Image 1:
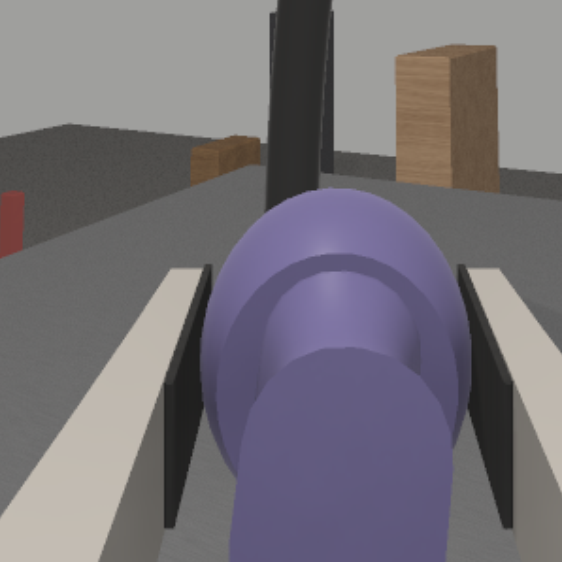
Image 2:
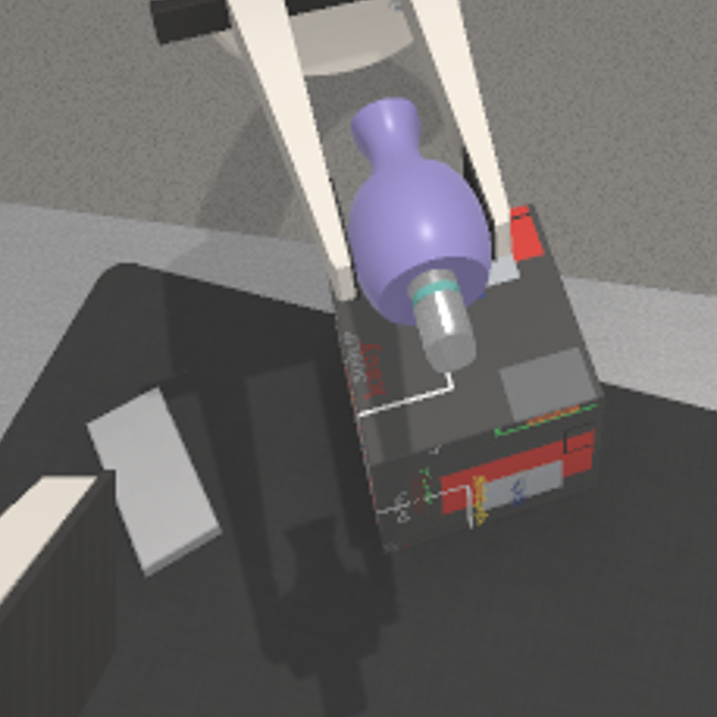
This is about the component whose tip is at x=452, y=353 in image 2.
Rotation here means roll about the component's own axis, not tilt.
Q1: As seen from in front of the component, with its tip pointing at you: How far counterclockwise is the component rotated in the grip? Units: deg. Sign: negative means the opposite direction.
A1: 7

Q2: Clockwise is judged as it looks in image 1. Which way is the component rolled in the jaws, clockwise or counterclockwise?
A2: clockwise

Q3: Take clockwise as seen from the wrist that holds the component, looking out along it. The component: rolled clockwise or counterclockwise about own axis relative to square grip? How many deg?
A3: clockwise, 7°
